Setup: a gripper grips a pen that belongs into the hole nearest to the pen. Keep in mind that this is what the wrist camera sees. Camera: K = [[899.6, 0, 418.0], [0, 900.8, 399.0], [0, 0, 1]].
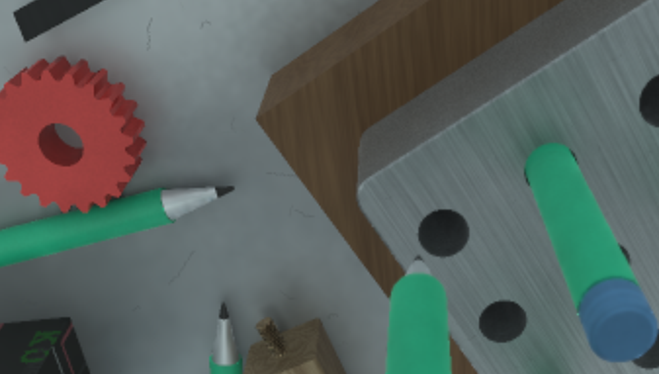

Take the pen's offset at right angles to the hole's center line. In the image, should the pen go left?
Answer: No

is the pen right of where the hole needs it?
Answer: no

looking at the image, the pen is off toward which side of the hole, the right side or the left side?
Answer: the left side

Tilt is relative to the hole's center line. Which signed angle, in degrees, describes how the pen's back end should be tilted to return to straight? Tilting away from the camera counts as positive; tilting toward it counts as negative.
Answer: +4°

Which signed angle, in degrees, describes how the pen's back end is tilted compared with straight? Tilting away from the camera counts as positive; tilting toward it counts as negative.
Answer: -4°

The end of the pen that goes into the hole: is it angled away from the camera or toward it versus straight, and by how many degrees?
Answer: Away from the camera, 4°

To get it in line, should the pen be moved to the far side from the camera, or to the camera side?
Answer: To the far side from the camera, 2 mm.

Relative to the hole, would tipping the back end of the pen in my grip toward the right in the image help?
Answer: Yes

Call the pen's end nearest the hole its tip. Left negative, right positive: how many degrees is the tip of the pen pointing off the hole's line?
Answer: 2°
